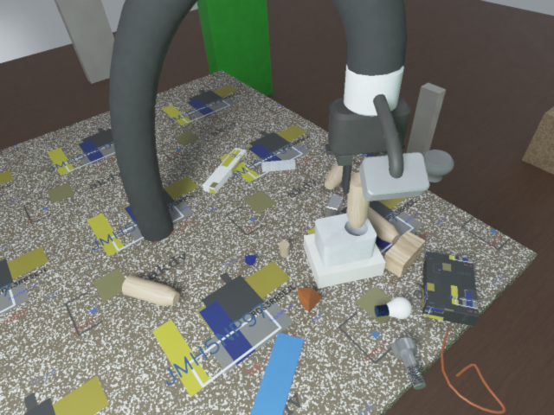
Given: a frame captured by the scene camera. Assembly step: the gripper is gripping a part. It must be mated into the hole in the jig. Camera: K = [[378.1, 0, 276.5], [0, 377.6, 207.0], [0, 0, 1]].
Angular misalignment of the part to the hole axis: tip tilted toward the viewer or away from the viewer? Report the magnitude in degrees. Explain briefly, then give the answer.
Tip at (356, 223)
50 mm back along its center line: (358, 199)
If it were straight, that would be at (359, 199)
The difference has a component of 0.3 px toward the viewer
At about 0.48 px/mm, that's 0.3 / 0.48 = 0.6 mm
Its tail end leans asin(0.6 / 50) = 1° that way, so its tip points away from the viewer
Final answer: away, 1 degree

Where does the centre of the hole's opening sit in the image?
(356, 227)

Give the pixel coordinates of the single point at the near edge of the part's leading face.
(356, 228)

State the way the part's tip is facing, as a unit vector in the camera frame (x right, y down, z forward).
[0.09, 0.72, 0.69]

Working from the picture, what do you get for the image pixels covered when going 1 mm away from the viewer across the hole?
0.5

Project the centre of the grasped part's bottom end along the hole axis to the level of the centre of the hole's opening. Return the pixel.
(356, 227)
